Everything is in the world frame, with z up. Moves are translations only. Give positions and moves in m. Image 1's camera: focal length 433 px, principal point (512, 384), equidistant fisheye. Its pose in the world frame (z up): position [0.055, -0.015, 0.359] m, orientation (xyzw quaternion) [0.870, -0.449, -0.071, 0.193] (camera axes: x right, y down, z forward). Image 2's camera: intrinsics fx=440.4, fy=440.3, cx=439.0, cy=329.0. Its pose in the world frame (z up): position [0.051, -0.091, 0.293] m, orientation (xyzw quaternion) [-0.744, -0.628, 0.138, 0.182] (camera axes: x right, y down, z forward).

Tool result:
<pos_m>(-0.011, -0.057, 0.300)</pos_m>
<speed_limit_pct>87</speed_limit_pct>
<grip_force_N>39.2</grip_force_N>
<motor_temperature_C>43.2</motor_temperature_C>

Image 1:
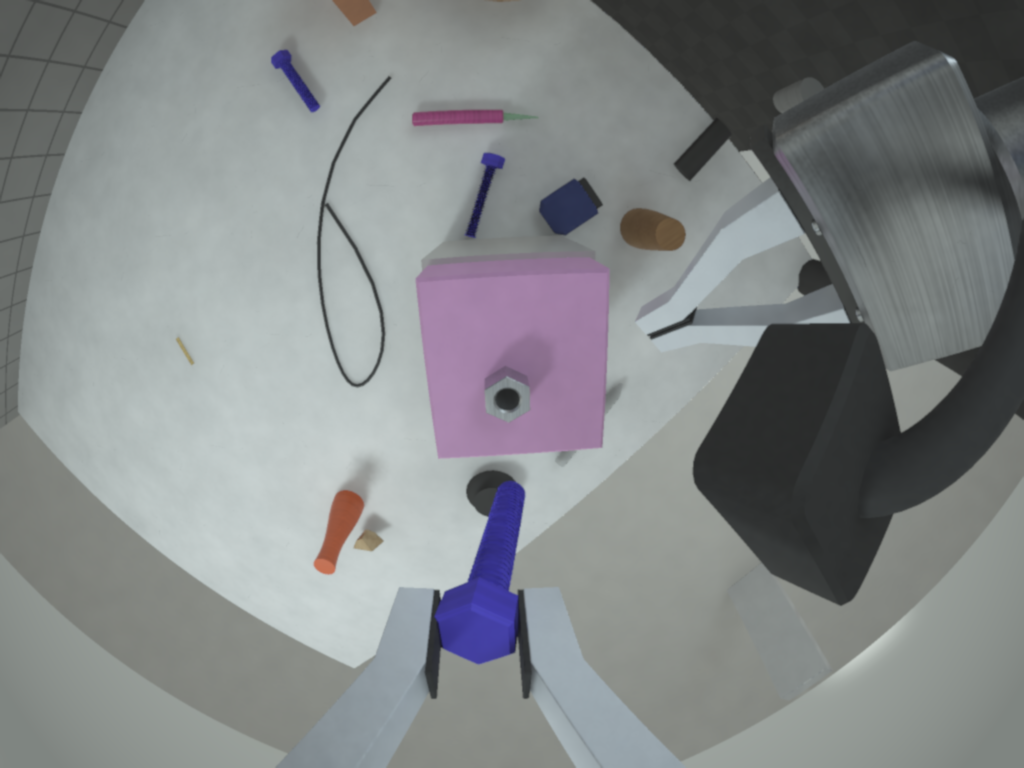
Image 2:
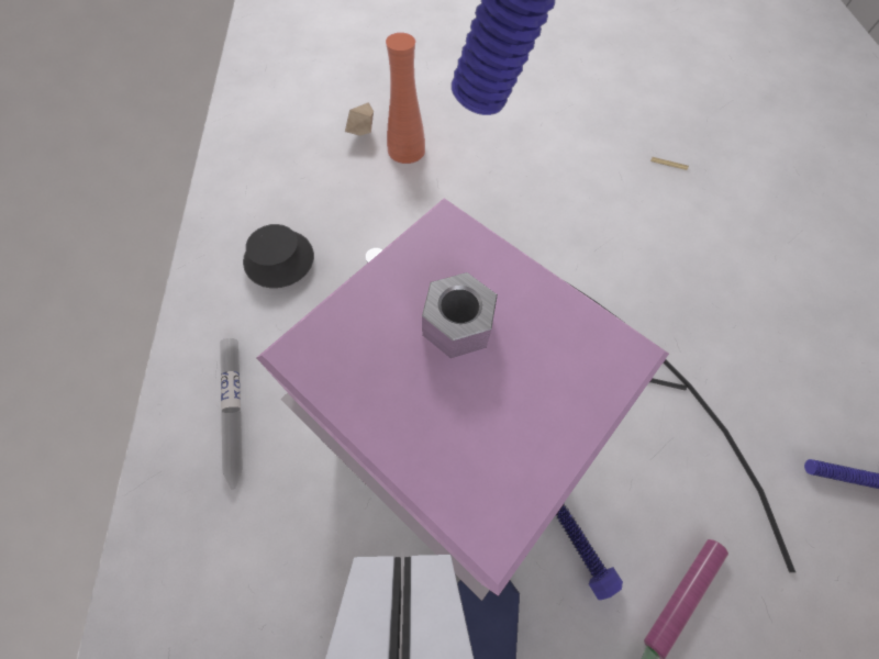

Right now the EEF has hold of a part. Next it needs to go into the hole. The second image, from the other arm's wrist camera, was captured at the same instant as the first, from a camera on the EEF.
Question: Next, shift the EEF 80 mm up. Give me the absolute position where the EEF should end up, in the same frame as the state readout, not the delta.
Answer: (-0.011, -0.057, 0.380)

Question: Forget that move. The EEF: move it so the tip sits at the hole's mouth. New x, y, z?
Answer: (-0.007, -0.056, 0.235)

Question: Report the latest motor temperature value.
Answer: 43.2 C
